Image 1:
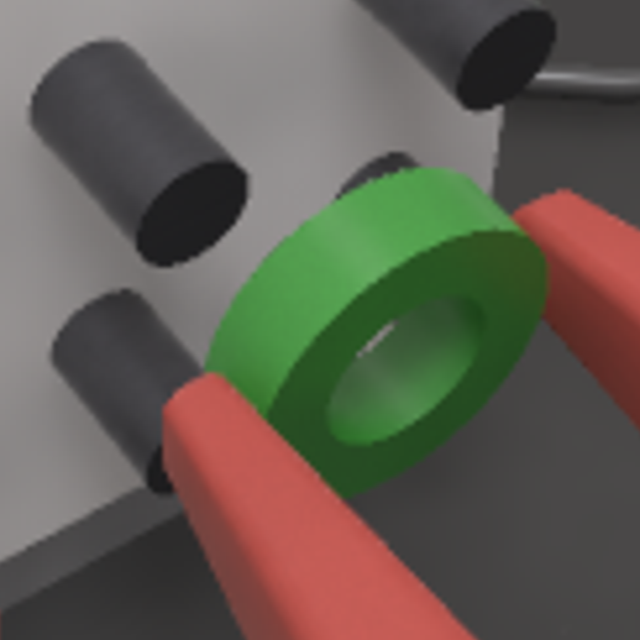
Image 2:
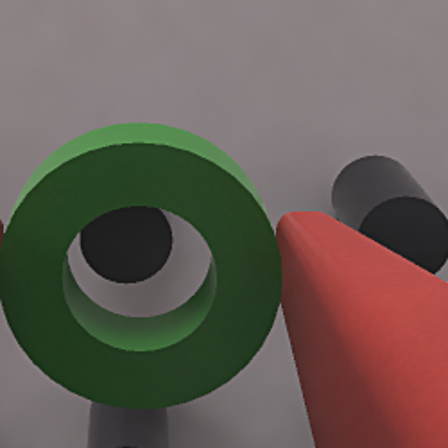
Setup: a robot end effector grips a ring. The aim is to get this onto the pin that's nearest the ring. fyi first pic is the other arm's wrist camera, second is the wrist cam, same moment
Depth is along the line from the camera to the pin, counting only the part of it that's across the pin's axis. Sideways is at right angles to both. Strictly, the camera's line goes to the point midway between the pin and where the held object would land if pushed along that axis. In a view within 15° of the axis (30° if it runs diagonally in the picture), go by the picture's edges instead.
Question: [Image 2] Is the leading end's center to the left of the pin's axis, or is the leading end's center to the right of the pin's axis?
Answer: Right
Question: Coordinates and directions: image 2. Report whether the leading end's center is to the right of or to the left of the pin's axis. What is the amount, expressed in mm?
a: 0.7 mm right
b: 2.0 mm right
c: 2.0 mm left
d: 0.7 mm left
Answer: b
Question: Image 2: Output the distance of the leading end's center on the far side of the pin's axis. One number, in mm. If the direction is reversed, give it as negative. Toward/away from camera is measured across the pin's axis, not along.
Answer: -8.6
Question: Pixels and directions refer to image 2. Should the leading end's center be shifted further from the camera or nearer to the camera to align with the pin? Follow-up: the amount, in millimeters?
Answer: Further, 8.6 mm
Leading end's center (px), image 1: (348, 306)
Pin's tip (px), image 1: (193, 214)
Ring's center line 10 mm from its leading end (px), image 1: (405, 368)
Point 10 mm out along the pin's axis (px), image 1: (243, 270)
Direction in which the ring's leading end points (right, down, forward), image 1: [-0.59, -0.63, 0.50]
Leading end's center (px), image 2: (139, 250)
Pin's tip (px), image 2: (126, 240)
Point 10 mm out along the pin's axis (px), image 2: (125, 263)
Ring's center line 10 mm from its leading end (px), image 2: (139, 278)
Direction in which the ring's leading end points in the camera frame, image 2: [0.05, -0.21, 0.98]
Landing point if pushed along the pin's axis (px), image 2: (138, 190)
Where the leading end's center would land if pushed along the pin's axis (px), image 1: (209, 154)
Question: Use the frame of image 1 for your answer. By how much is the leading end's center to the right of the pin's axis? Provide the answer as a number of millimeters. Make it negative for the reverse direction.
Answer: 5.8
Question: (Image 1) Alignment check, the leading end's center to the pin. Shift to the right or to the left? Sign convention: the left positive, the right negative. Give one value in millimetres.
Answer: 5.8
